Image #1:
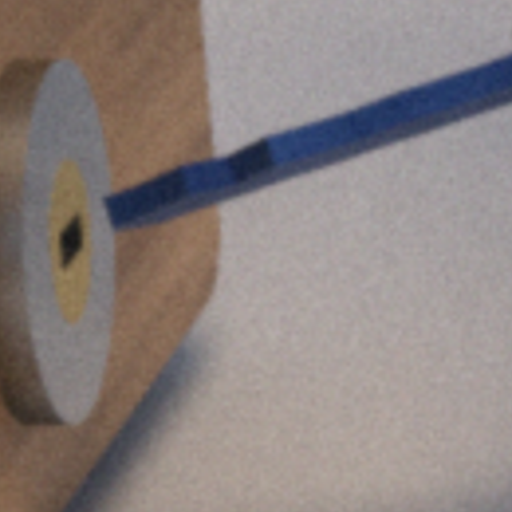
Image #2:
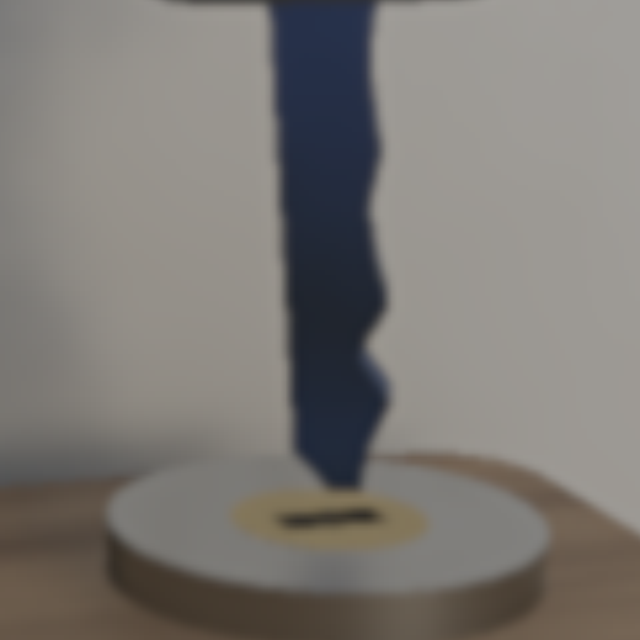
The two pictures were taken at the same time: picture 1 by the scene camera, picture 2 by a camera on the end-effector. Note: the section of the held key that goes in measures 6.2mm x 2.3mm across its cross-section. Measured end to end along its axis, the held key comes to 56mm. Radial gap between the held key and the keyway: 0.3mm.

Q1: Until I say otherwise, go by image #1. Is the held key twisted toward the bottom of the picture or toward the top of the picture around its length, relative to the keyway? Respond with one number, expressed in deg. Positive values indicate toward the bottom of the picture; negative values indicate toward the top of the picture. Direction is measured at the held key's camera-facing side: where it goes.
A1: -25

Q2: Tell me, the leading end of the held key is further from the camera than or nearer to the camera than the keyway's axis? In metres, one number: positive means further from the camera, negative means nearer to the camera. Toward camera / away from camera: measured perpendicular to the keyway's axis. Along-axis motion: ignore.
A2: -0.001

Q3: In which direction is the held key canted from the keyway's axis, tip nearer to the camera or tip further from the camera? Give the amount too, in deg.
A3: Nearer, 8°

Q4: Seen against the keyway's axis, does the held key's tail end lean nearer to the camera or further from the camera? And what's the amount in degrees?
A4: Further, 8°

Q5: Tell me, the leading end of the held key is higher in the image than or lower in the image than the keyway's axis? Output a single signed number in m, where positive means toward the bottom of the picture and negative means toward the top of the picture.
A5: -0.002

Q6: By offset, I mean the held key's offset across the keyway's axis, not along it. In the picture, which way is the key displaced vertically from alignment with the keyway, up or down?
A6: Up

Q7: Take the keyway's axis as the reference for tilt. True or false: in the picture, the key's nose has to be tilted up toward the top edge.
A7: True
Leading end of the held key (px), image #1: x=108, y=215
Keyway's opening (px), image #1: x=70, y=241
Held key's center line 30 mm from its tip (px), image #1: x=496, y=83
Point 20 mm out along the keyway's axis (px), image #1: x=338, y=233
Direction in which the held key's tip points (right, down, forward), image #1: [-0.95, 0.32, 0.01]
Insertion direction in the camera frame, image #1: [-0.99, 0.03, 0.15]
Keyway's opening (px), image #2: x=329, y=518
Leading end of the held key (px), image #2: x=345, y=480
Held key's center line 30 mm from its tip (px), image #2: x=327, y=29
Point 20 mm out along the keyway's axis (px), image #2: x=347, y=199
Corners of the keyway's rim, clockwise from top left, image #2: x=269, y=516, x=369, y=507, x=389, y=521, x=288, y=530
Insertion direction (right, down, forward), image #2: [-0.07, 0.95, 0.30]
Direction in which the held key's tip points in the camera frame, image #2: [0.00, 0.81, 0.58]
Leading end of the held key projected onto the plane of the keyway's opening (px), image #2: x=343, y=528
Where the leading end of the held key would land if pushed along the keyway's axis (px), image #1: x=68, y=216
